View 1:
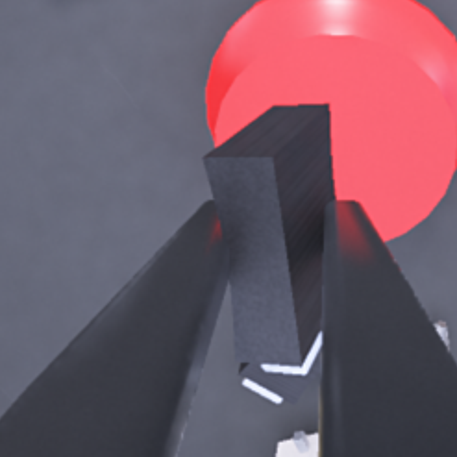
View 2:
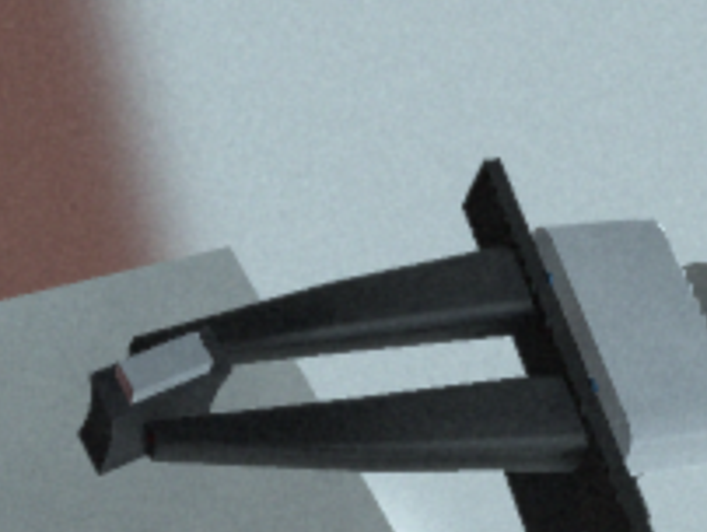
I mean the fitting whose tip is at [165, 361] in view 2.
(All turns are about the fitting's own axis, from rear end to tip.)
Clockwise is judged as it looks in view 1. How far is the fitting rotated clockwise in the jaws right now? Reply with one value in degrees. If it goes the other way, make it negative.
17
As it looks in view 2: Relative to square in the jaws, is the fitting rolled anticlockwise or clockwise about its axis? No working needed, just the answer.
Anticlockwise
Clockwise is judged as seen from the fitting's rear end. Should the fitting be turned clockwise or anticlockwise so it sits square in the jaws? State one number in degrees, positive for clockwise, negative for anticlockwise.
-17
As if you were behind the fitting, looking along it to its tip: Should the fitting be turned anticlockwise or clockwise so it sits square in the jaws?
Anticlockwise
